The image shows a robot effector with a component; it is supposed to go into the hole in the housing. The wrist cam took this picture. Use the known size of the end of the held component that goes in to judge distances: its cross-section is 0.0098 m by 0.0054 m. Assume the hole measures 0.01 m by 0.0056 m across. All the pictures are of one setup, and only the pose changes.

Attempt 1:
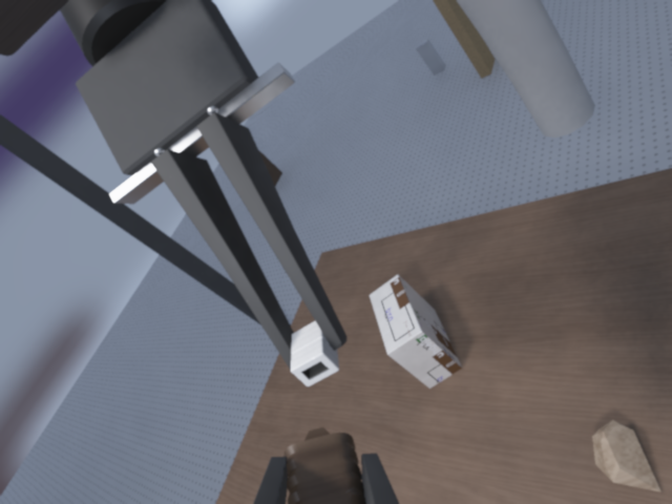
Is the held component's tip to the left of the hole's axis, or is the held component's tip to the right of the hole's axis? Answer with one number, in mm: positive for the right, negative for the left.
0.0

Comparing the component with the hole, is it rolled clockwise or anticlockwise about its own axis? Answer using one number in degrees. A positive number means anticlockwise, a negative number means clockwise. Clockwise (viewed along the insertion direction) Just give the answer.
-23.8

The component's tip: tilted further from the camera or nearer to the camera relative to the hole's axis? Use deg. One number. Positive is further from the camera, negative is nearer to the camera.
-1.5
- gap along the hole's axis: 30.0 mm

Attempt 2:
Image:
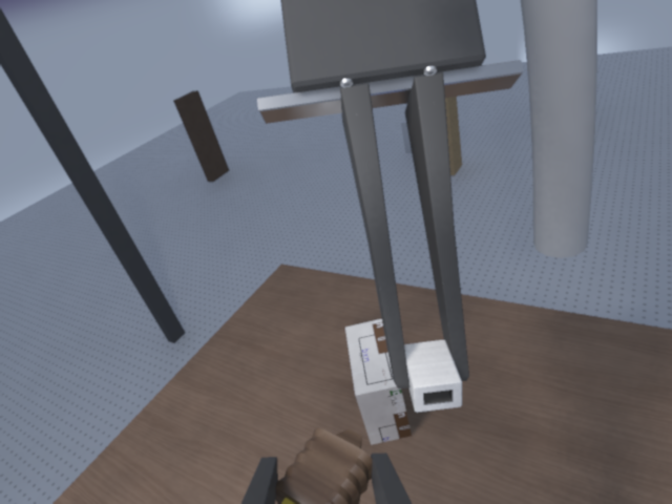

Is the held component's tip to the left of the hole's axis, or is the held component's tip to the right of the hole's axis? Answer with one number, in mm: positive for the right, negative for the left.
-32.5

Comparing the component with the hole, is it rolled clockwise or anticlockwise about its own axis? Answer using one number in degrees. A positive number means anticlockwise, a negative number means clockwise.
-4.7

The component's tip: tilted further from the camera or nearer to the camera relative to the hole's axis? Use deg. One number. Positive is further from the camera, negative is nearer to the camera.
-0.1
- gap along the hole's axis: 3.0 mm
